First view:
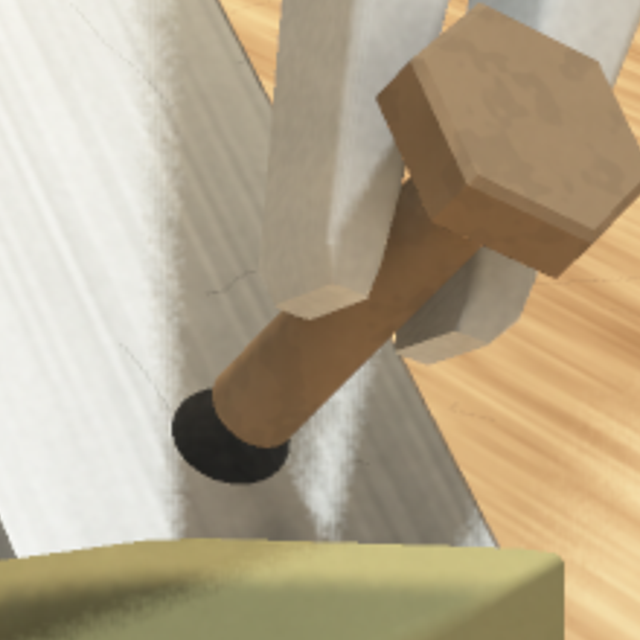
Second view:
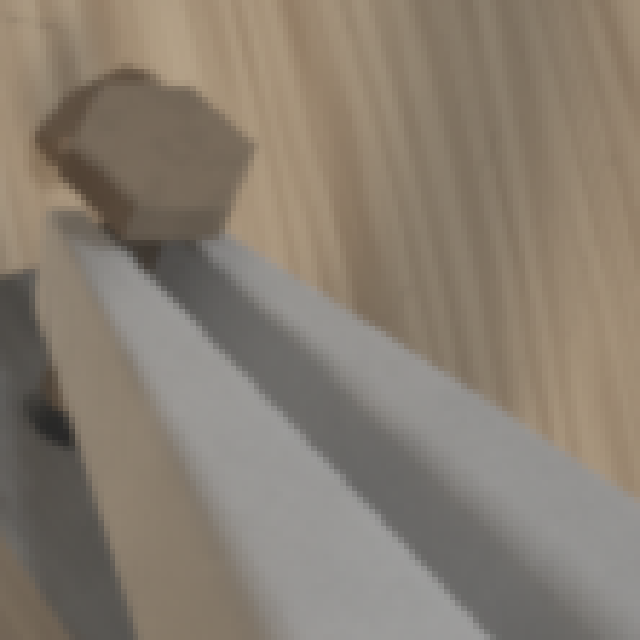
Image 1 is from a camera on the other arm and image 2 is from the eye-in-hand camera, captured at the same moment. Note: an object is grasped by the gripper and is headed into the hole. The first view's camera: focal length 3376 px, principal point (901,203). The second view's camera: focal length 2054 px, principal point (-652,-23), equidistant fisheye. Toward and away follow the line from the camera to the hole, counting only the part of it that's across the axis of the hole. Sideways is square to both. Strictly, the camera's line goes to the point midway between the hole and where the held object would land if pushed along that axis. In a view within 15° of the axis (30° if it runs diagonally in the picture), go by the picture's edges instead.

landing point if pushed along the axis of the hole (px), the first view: (239,440)
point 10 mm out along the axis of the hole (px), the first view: (273,332)
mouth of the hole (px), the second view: (58,415)
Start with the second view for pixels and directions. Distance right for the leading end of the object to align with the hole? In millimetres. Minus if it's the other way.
0.6
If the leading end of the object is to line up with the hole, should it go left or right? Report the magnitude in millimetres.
0.6 mm right
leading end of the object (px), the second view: (71,389)
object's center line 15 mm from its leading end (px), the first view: (390,268)
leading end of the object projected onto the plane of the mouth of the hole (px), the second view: (52,412)
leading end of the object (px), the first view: (253,407)
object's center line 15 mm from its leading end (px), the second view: (116,272)
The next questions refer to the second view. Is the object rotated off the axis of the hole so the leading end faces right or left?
right
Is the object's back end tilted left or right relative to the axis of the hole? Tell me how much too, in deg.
12° left
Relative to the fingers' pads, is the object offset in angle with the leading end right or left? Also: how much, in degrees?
0°
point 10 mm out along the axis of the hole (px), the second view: (116,343)
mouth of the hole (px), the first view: (231,435)
